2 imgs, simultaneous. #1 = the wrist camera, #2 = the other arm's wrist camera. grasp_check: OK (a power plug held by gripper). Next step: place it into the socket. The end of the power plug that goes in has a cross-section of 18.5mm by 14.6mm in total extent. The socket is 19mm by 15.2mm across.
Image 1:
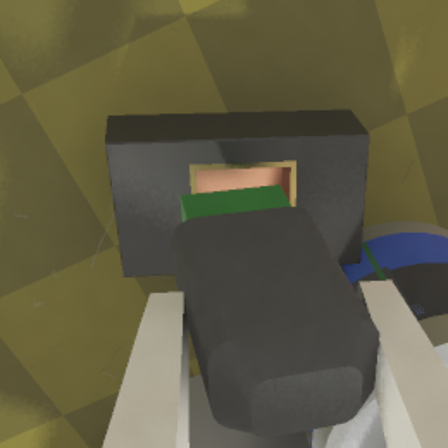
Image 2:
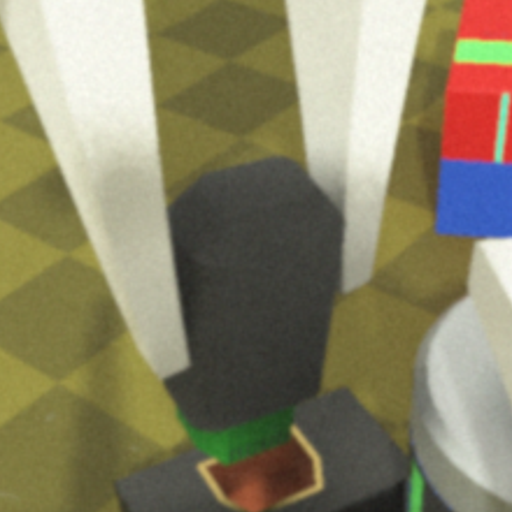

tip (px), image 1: [232, 225]
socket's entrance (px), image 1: [244, 205]
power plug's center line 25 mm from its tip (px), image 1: [262, 297]
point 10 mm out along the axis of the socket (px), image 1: [250, 224]
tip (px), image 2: [239, 427]
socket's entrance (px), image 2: [266, 473]
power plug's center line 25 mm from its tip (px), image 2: [247, 324]
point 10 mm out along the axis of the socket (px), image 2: [263, 437]
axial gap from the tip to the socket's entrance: 0.013 m
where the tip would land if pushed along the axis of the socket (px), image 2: [244, 475]
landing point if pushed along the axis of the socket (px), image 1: [225, 198]

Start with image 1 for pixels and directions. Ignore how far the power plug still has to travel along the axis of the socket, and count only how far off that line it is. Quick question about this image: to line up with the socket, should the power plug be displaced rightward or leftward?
It should be displaced rightward.

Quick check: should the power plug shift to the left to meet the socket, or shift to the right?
It should shift to the right.

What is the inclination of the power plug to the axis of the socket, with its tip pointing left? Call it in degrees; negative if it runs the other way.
5

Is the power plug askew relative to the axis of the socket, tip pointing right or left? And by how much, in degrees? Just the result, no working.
5 deg left

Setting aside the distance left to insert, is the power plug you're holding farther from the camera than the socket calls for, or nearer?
Nearer

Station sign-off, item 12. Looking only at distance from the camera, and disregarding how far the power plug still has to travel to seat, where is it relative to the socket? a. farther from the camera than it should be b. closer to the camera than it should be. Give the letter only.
b

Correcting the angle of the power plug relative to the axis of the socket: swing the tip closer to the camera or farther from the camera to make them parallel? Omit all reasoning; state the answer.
farther

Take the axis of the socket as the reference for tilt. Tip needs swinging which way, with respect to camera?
Away from the camera.
